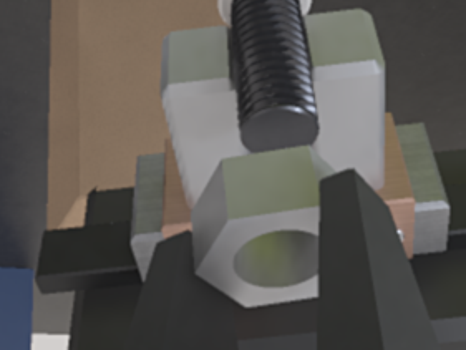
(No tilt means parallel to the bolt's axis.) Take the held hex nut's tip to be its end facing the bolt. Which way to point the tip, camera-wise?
Toward the camera.

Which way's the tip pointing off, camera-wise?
Away from the camera.

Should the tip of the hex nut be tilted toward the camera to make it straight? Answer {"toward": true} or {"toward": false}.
{"toward": true}

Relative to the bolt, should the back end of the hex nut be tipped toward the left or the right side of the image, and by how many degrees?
Toward the left side, 3 degrees

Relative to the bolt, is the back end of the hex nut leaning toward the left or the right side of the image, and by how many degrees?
Toward the right side, 3 degrees

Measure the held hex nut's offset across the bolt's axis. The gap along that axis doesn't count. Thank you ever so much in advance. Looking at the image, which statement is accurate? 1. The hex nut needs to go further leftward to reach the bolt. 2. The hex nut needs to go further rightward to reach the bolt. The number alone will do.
2

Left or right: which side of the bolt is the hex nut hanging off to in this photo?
left
